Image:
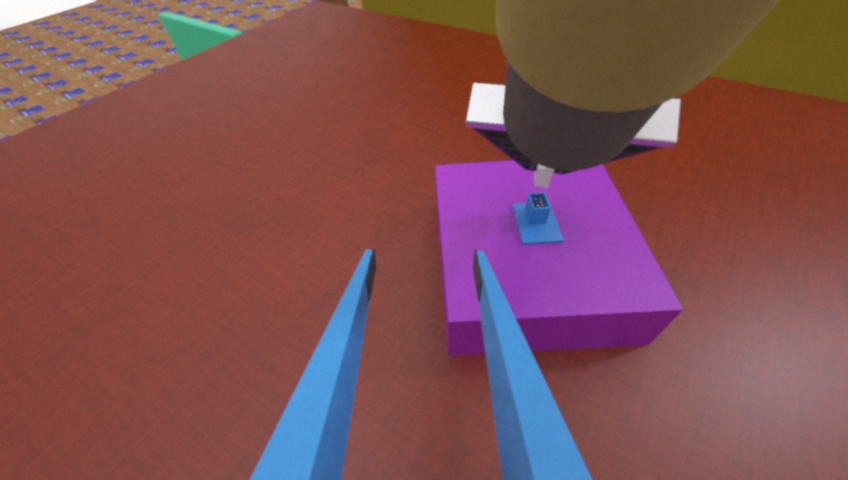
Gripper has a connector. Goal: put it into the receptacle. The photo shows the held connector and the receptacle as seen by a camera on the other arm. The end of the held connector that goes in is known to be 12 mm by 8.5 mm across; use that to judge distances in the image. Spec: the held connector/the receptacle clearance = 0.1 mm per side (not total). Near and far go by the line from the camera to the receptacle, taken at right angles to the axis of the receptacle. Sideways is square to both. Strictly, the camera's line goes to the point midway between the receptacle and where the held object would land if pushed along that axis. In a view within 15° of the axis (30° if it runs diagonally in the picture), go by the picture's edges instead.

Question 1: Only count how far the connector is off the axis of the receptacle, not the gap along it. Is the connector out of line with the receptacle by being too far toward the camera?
No
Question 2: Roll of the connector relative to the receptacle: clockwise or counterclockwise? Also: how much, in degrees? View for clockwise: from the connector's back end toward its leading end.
Clockwise, 16.1°
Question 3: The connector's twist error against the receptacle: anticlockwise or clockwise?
The twist error is clockwise.
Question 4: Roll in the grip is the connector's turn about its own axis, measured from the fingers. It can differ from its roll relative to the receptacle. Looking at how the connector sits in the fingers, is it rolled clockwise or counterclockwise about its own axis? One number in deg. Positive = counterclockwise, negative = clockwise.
0.0
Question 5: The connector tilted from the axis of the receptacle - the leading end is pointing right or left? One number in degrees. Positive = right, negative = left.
0.0
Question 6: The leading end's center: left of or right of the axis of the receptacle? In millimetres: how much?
Left, 1.8 mm
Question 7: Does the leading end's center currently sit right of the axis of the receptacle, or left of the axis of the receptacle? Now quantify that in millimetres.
Left, 1.8 mm
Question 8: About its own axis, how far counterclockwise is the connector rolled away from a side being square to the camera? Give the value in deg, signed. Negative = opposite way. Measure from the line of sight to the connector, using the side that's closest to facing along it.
6.0
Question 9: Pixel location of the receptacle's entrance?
[539, 200]
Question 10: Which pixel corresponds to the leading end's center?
[541, 181]
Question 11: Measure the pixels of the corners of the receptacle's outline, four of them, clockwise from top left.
[530, 194], [544, 193], [548, 206], [534, 207]
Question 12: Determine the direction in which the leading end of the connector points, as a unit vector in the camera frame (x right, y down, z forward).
[0.05, 0.65, 0.76]
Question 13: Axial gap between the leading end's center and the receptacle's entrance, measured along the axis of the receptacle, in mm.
11.3 mm
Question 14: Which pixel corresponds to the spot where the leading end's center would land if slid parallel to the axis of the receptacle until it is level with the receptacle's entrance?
[537, 194]
